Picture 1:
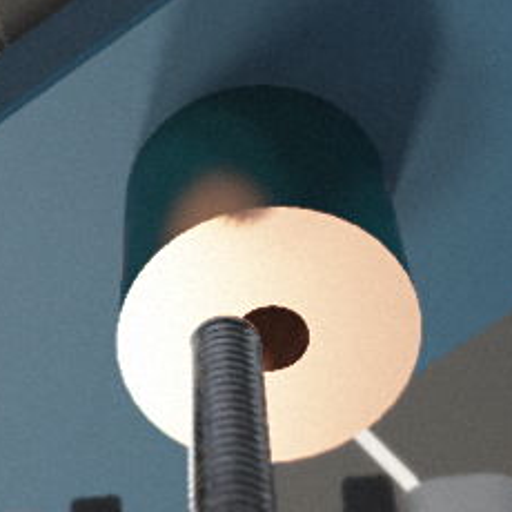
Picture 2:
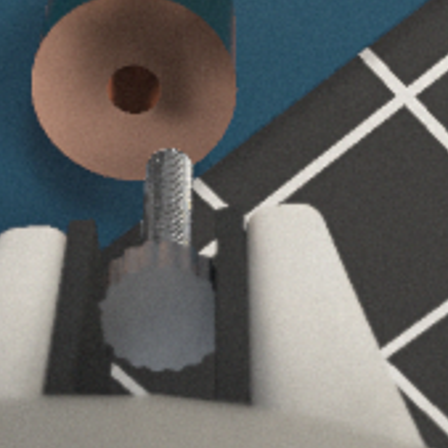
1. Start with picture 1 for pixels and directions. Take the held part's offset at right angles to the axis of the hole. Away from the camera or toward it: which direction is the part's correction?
Away from the camera.
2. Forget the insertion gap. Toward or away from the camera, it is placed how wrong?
Too much toward the camera
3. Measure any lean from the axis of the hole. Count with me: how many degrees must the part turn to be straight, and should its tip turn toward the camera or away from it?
3 degrees, toward the camera.
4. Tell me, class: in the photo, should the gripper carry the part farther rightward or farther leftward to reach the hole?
It should carry it farther rightward.
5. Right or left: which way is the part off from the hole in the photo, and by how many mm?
Left, 3 mm
